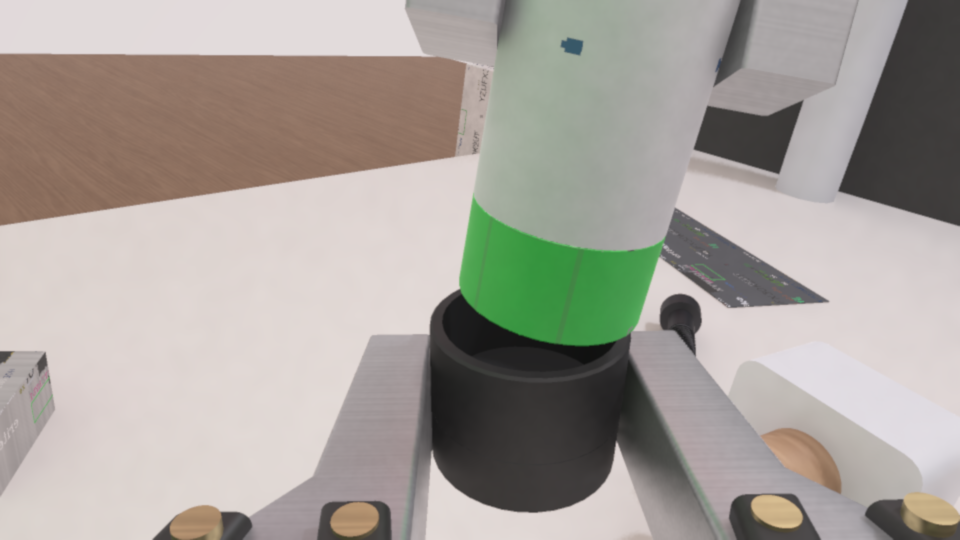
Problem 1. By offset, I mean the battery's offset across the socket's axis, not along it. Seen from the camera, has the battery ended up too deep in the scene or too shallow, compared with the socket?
Too shallow
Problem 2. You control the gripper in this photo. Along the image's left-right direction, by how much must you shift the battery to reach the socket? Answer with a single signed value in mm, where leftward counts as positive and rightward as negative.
+2.5 mm
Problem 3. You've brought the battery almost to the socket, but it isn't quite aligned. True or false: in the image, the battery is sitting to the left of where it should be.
False
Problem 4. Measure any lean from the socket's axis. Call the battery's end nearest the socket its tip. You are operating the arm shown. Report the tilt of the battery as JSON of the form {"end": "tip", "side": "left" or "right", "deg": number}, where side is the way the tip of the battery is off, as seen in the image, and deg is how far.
{"end": "tip", "side": "left", "deg": 8}
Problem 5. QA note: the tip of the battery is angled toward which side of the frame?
Left
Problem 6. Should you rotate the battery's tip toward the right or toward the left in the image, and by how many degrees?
Toward the right, 8°
